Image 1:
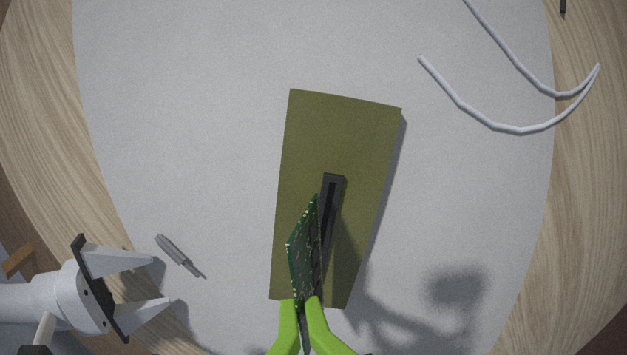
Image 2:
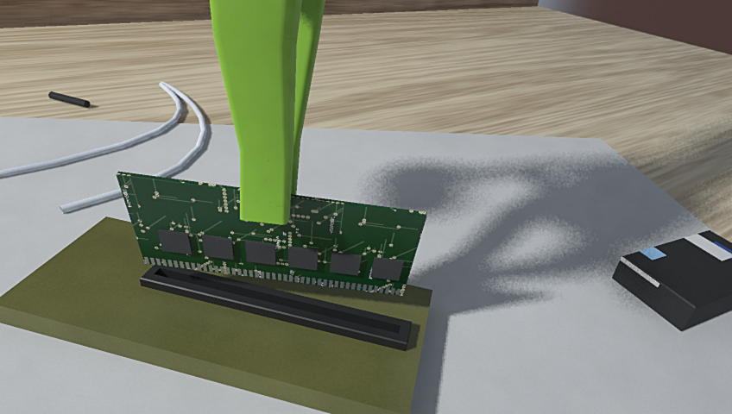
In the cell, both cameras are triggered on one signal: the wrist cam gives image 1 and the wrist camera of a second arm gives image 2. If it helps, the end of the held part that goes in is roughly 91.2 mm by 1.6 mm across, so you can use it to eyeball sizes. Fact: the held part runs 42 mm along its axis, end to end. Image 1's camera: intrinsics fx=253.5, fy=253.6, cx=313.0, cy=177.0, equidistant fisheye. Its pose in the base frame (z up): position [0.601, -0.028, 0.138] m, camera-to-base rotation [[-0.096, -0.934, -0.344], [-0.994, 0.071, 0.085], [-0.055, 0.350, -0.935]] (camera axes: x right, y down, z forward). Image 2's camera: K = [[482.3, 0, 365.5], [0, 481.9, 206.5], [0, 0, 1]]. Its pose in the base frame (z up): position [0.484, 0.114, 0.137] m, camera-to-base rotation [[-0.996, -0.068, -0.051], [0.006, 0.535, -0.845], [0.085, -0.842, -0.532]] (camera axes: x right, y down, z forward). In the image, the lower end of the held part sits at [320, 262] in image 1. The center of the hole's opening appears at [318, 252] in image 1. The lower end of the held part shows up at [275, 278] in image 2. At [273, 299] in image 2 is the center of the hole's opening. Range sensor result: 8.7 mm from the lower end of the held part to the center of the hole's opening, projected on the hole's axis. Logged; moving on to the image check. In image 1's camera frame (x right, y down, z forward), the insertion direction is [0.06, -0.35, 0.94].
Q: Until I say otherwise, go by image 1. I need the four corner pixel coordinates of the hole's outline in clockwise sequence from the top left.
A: [329, 182], [336, 183], [311, 301], [305, 301]

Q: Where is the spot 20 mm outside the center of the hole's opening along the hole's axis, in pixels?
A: [317, 274]

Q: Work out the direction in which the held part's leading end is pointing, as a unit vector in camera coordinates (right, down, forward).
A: [0.26, -0.39, 0.88]

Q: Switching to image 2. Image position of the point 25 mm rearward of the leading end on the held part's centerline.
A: [274, 231]

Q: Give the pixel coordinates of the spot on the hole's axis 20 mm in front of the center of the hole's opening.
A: [272, 255]

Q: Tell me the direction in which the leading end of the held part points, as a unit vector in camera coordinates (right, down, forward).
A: [-0.12, 0.70, 0.70]

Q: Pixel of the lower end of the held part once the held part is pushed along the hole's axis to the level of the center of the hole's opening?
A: [275, 296]

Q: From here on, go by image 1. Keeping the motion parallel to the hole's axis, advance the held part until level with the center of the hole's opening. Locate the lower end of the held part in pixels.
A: [321, 253]

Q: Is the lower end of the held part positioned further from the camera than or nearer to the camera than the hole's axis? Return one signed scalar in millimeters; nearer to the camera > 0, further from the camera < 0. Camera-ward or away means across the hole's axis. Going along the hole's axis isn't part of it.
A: -0.7

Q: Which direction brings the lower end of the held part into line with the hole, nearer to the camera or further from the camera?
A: nearer

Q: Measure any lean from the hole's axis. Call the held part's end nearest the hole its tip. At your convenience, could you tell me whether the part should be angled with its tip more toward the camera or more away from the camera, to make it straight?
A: Away

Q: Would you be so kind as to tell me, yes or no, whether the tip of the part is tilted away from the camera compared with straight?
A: No

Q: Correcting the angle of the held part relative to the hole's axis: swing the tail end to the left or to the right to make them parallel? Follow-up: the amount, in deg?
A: right, 12°

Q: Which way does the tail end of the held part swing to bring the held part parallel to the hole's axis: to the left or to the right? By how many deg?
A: right, 12°

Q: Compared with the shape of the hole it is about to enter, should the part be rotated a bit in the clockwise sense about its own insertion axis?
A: Yes

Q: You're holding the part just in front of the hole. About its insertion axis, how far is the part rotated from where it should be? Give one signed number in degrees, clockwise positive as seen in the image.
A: -11°

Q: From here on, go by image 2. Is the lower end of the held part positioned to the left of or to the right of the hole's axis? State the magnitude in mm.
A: right, 1.0 mm

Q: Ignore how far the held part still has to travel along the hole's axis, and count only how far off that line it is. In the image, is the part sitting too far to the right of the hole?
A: Yes

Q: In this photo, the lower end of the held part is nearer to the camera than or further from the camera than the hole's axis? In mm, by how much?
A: further, 1.1 mm

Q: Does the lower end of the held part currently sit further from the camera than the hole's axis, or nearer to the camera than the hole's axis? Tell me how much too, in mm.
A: further, 1.1 mm
